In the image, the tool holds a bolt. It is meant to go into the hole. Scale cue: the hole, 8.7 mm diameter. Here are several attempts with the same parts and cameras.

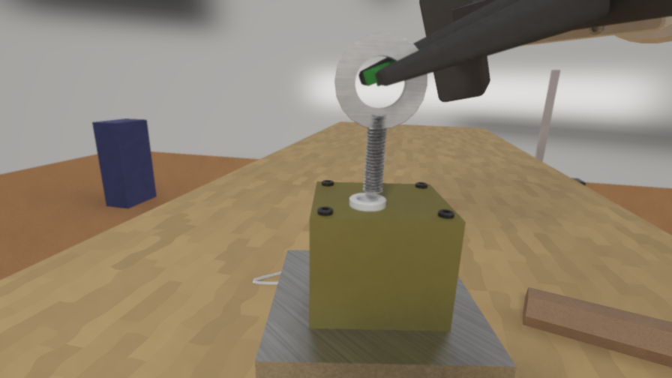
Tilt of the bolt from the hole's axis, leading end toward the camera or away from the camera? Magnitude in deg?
away, 1 degree
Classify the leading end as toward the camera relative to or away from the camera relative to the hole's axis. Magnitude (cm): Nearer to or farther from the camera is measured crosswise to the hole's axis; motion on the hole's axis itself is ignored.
away, 0.1 cm
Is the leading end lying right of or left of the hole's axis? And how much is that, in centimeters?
right, 0.2 cm
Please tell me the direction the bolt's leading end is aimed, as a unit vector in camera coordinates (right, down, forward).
[-0.03, 0.95, 0.30]
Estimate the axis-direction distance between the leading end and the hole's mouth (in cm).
0.3 cm

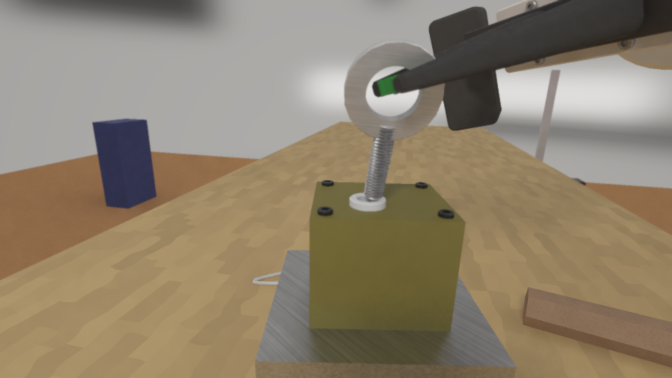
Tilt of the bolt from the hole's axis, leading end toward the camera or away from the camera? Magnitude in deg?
away, 15 degrees
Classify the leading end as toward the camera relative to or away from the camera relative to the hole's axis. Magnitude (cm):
away, 0.1 cm
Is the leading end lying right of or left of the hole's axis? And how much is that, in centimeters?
right, 0.2 cm
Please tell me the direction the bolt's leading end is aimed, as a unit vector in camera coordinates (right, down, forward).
[-0.10, 0.85, 0.52]
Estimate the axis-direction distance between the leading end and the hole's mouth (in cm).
0.1 cm
